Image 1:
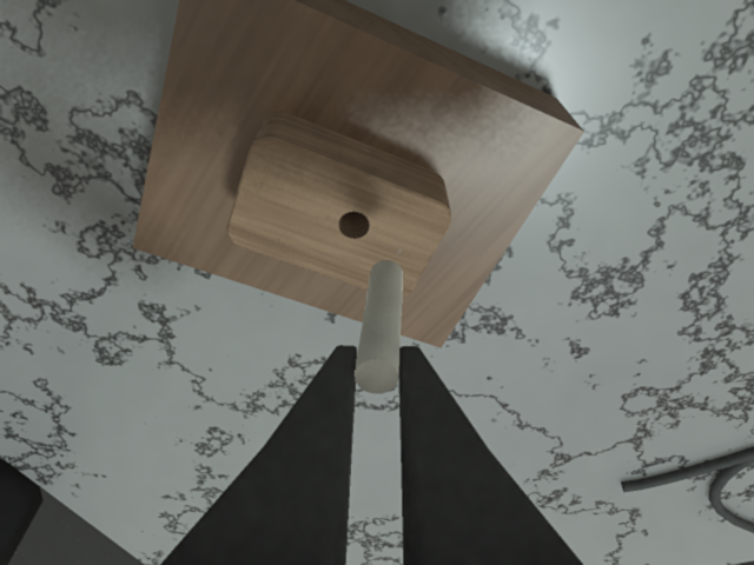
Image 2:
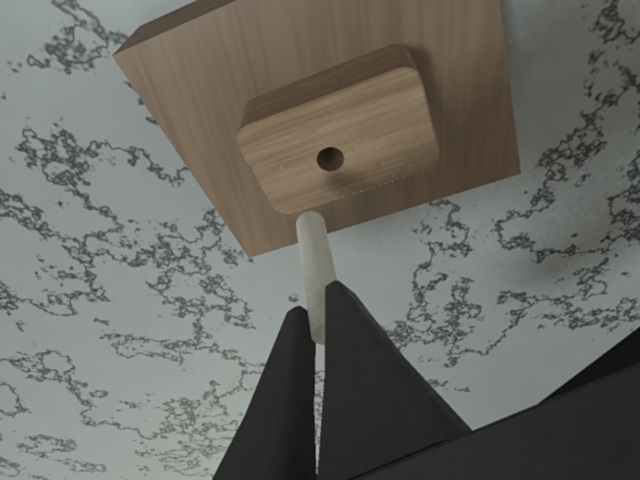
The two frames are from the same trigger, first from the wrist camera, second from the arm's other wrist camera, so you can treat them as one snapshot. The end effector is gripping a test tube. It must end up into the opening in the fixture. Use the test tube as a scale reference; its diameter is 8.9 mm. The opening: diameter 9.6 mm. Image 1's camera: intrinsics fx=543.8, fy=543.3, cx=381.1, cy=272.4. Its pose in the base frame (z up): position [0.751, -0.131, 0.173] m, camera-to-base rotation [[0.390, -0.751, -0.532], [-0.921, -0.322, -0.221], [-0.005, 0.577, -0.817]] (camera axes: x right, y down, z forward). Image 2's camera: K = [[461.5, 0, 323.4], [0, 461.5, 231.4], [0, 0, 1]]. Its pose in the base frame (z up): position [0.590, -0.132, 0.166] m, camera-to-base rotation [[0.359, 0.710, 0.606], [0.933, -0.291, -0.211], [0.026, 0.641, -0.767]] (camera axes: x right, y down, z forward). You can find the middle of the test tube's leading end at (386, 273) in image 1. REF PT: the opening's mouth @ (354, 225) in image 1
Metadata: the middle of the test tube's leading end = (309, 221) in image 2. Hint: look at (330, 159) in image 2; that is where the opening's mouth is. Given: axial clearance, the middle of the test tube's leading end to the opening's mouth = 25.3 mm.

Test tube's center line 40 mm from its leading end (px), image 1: (377, 368)

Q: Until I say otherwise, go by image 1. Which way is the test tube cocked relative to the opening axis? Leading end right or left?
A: Right

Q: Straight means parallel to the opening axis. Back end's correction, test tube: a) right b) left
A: a
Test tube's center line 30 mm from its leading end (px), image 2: (322, 294)
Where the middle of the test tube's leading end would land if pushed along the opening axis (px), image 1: (386, 225)
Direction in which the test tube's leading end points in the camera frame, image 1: [0.06, -0.49, 0.87]

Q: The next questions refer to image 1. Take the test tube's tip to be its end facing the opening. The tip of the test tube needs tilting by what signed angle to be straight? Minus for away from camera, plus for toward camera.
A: +6°
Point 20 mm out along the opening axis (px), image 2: (332, 192)
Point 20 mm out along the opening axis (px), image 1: (350, 261)
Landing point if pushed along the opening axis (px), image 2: (309, 176)
